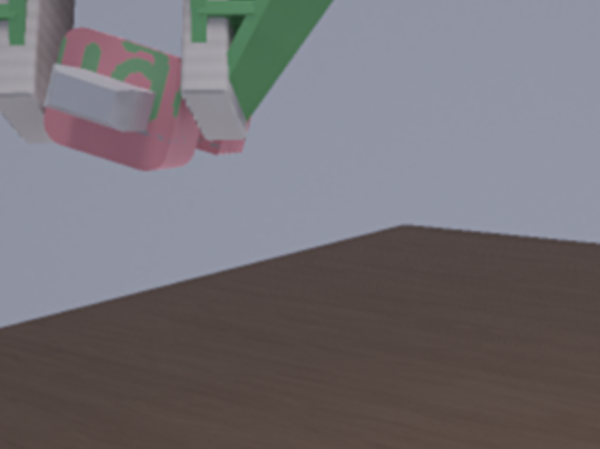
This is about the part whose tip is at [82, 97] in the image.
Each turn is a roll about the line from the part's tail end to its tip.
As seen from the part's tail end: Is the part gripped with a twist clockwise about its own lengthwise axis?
no
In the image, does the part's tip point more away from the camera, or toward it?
toward
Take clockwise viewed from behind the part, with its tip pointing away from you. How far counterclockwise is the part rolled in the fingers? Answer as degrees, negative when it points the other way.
+19.3
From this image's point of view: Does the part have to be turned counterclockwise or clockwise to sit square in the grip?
counterclockwise
